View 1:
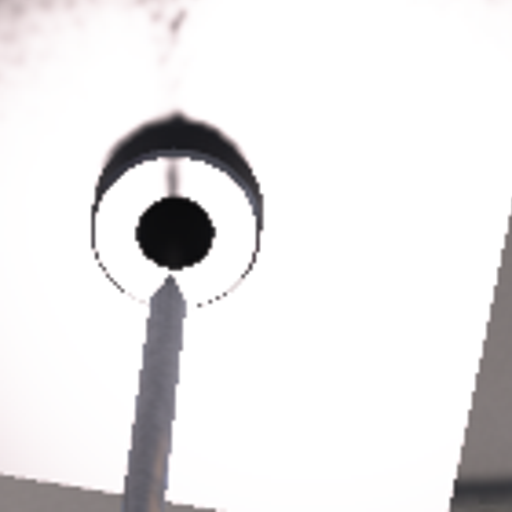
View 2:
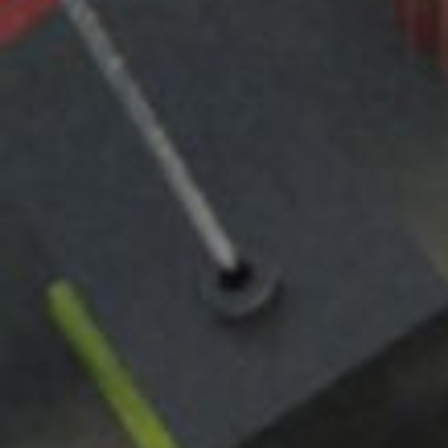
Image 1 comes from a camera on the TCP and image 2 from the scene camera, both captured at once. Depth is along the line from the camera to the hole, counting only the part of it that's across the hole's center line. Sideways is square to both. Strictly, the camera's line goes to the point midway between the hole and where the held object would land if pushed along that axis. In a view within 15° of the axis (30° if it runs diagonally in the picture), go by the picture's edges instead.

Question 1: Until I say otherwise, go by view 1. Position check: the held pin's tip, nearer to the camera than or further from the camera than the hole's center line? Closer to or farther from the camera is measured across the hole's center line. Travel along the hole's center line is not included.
Further
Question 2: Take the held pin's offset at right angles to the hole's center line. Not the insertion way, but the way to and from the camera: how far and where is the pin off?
1 mm too far from the camera
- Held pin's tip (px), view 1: (171, 275)
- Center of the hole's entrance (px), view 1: (175, 233)
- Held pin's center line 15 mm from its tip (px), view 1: (154, 417)
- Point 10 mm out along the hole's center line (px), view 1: (164, 319)
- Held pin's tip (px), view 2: (233, 269)
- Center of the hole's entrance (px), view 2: (235, 277)
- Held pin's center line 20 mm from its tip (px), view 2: (171, 166)
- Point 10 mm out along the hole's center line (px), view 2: (205, 226)
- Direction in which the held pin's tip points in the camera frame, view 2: [0.24, 0.63, 0.74]
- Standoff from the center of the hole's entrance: 3 mm
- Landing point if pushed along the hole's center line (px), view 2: (241, 283)
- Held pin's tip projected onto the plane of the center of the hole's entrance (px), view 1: (174, 253)
